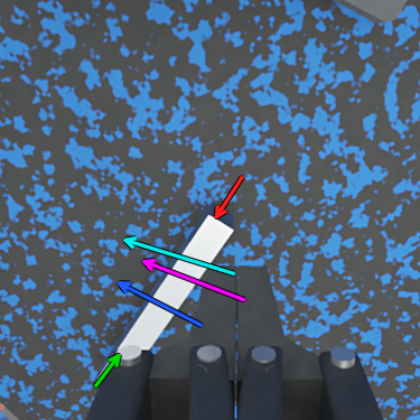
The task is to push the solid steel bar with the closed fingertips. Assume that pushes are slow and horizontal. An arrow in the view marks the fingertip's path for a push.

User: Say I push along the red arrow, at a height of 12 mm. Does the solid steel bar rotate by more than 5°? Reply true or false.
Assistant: false

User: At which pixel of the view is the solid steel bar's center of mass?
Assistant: (163, 300)

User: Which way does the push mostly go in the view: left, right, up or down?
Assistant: down

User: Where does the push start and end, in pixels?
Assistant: From (241, 177) to (216, 216)
